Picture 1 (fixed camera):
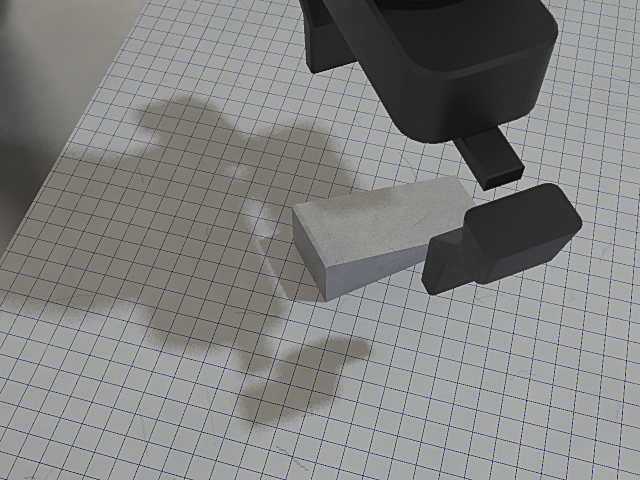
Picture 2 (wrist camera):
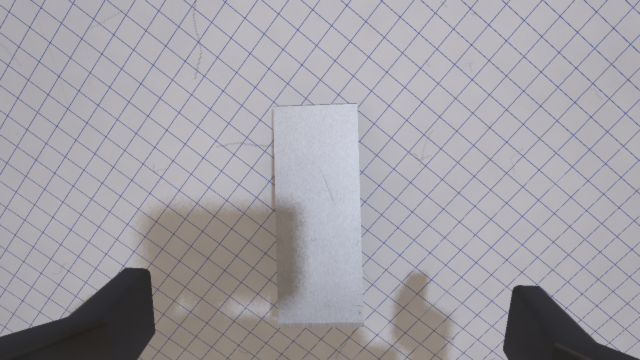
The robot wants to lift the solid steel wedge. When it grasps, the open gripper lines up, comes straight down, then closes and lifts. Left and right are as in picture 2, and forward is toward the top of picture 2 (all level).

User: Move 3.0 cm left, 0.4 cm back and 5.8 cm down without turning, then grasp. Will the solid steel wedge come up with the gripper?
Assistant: Yes

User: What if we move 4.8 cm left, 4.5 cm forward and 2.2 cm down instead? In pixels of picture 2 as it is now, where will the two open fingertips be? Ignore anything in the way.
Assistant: (5, 122) and (325, 133)

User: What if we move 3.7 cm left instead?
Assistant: (17, 300) and (363, 316)

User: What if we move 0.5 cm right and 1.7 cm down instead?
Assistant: (191, 273) and (503, 287)
